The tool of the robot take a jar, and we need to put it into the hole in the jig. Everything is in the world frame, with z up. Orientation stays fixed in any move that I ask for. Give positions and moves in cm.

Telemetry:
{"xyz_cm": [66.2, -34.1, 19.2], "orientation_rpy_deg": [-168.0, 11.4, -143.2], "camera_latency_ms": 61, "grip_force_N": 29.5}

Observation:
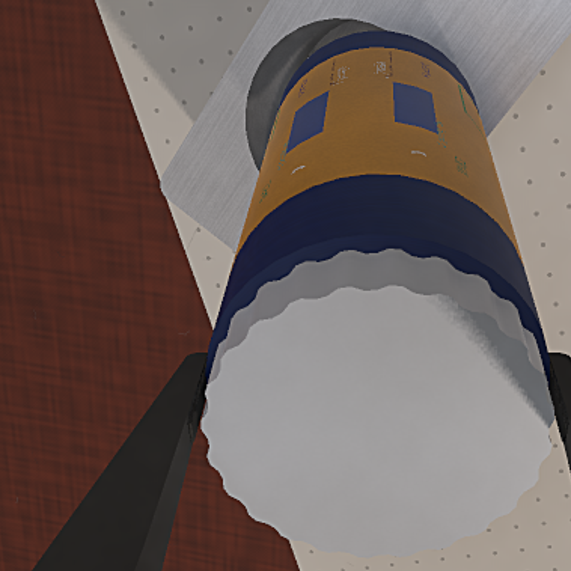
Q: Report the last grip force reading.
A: 29.5 N
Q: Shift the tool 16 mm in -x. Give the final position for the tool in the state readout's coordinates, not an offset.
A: [64.6, -34.1, 19.2]
